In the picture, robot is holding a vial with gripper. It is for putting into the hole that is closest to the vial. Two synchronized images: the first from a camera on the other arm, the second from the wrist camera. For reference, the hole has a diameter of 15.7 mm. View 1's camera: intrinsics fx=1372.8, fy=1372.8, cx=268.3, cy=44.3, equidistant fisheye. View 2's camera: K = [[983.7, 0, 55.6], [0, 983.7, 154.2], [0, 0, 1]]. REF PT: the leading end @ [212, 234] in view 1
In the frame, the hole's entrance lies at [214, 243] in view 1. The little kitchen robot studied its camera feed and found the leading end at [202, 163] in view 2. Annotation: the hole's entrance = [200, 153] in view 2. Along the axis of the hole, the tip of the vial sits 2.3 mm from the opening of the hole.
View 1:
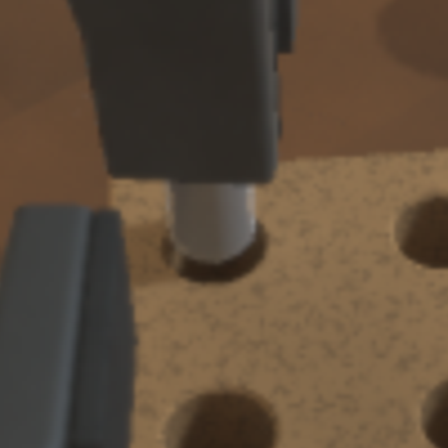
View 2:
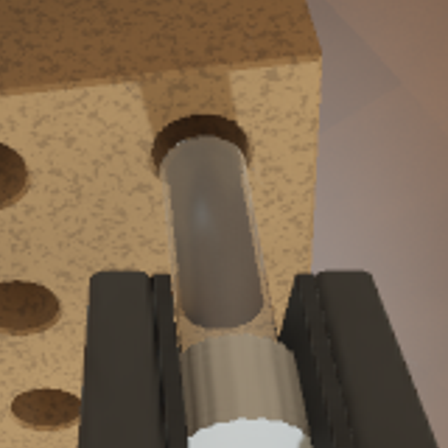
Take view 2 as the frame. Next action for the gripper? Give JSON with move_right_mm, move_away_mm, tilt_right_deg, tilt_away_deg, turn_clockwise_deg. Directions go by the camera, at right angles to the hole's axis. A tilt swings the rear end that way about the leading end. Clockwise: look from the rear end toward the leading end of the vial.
{"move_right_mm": -0.1, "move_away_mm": 0.1, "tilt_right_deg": 0, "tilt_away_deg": 0, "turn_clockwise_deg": 0}
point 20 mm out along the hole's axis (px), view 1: [205, 153]
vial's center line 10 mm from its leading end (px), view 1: [208, 189]
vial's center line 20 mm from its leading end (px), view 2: [216, 259]
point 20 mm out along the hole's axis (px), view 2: [214, 247]
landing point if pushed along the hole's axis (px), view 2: [200, 153]
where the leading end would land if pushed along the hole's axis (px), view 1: [213, 243]
